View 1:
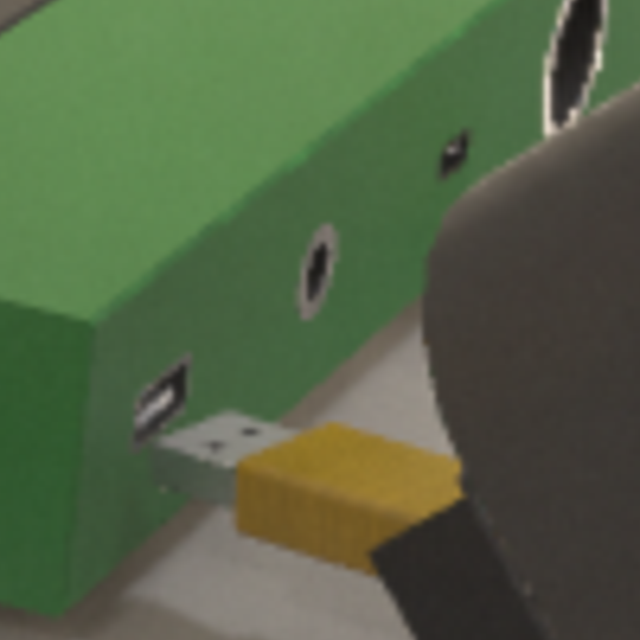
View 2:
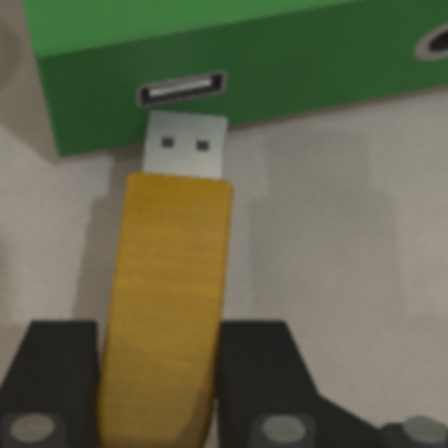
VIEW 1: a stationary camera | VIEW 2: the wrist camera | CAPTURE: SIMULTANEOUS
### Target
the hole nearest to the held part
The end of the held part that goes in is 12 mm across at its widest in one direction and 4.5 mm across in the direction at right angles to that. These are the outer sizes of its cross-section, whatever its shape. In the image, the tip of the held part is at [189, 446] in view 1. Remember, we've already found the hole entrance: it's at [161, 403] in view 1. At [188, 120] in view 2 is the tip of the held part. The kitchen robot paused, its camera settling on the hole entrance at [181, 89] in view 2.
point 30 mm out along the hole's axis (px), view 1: [446, 475]
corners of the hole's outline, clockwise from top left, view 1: [138, 399], [188, 358], [183, 406], [133, 448]
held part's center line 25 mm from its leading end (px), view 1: [387, 509]
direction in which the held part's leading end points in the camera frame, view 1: [-0.76, -0.25, 0.60]
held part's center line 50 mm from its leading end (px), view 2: [151, 435]
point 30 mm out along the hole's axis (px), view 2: [227, 273]
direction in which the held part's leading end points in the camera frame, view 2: [0.11, -0.93, 0.36]
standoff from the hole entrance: 3.3 mm
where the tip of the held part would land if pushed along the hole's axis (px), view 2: [183, 102]
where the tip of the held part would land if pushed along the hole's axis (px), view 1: [159, 439]
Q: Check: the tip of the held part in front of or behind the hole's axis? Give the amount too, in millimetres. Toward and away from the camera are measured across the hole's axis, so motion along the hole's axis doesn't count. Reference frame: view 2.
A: behind, 4.1 mm
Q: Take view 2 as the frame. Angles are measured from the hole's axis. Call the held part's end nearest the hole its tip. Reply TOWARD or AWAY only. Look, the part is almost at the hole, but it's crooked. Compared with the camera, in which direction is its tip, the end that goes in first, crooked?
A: AWAY
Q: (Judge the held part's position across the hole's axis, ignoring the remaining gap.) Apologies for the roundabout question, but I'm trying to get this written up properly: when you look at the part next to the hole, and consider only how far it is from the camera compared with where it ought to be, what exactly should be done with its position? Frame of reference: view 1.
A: Move it closer to the camera
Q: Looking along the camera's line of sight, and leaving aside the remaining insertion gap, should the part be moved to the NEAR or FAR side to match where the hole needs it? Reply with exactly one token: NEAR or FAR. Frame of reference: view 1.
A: NEAR
